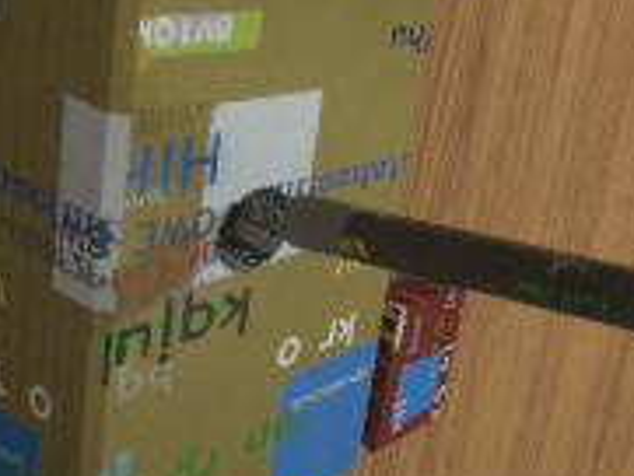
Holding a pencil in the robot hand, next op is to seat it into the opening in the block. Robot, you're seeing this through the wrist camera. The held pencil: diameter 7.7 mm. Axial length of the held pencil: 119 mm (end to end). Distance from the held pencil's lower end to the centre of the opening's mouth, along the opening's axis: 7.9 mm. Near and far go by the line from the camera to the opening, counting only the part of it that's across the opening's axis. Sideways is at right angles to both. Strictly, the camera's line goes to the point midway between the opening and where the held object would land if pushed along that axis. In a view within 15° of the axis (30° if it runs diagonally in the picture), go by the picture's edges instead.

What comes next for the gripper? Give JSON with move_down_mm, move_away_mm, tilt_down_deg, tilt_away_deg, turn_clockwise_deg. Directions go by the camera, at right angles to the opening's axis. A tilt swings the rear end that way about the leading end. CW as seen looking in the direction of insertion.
{"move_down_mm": 4.0, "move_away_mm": 2.6, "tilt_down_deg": 9, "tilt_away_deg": 9, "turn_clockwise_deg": 0}
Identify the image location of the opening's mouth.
(255, 230)
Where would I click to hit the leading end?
(298, 220)
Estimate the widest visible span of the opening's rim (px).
95
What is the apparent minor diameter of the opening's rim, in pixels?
62
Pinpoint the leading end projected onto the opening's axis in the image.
(295, 249)
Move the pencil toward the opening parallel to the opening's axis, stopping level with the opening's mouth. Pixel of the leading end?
(258, 201)
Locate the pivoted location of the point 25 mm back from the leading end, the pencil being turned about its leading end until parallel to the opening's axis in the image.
(436, 285)
